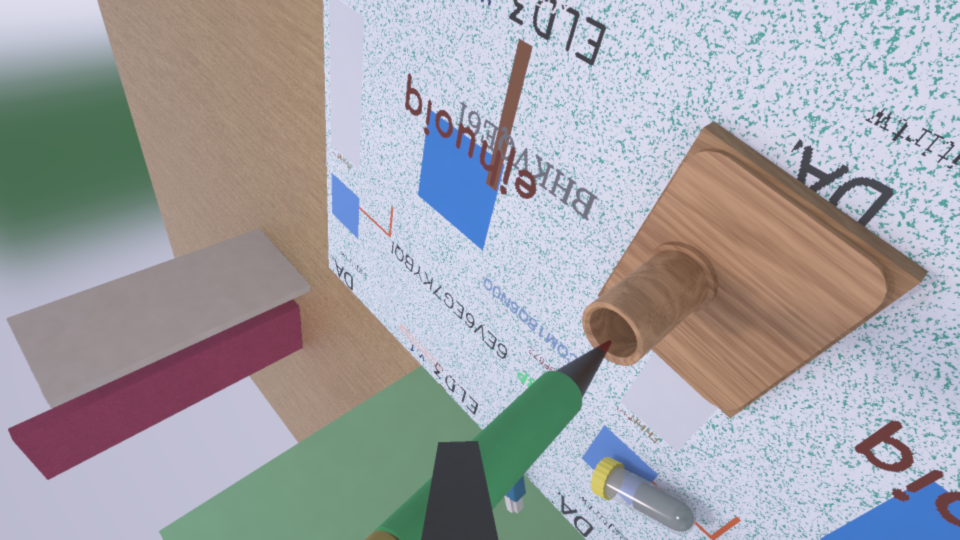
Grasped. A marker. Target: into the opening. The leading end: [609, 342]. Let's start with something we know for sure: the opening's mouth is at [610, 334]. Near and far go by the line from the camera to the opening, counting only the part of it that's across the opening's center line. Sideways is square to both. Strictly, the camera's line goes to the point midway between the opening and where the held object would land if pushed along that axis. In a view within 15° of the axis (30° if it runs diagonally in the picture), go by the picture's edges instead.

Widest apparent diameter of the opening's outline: 58 px
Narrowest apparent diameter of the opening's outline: 36 px
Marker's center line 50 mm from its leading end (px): [529, 424]
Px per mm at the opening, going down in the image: 3.0
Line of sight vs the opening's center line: 51°
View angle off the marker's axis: 38°
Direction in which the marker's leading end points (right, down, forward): [0.60, -0.35, 0.72]
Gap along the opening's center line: 4.0 mm
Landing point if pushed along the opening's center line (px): [616, 336]
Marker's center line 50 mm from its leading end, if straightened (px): [504, 430]
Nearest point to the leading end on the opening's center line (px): [603, 340]

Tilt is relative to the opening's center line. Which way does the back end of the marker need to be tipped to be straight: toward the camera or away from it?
The back end needs to be tipped away from the camera.

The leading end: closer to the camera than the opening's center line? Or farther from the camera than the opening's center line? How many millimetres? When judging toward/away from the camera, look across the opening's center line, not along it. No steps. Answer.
Closer, 2.1 mm

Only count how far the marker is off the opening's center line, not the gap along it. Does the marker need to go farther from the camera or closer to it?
Farther from the camera, by 2.1 mm.
